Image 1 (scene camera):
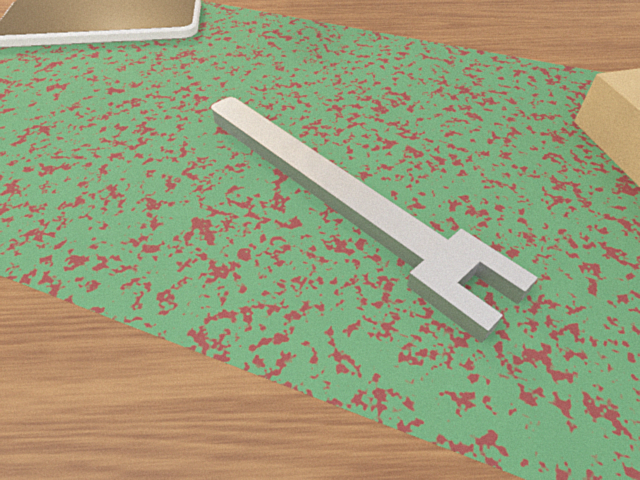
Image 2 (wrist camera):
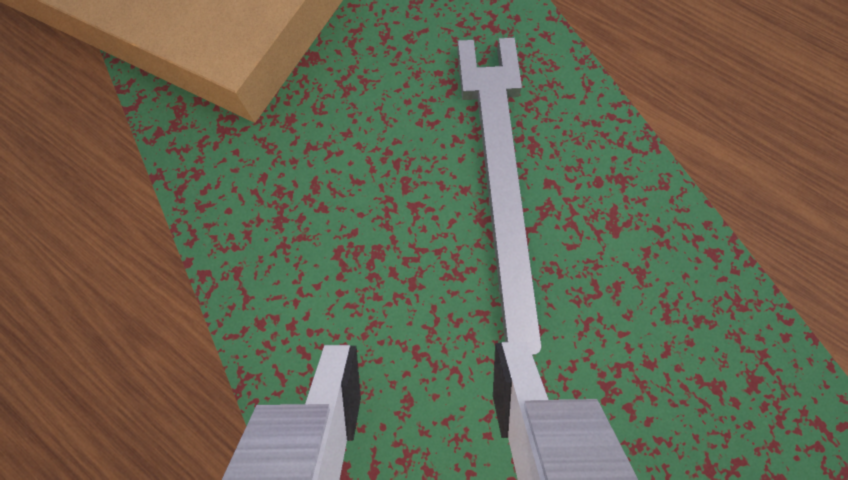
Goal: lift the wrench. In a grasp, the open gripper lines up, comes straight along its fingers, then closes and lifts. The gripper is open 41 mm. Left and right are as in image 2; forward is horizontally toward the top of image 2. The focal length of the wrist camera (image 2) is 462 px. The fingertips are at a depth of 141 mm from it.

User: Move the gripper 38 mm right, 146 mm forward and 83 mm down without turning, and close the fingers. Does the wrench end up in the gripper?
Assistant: Yes
